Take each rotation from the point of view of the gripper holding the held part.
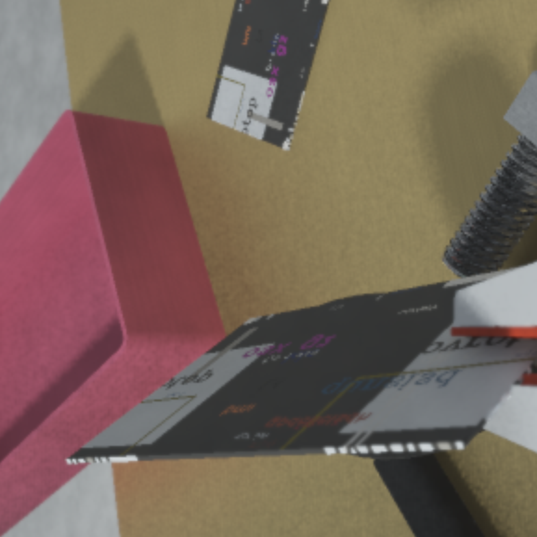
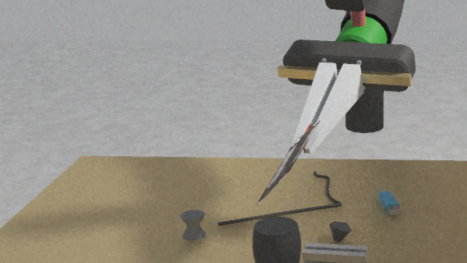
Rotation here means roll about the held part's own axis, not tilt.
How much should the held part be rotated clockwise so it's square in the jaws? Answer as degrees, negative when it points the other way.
31

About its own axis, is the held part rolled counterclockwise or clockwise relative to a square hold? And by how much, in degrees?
31 degrees counterclockwise
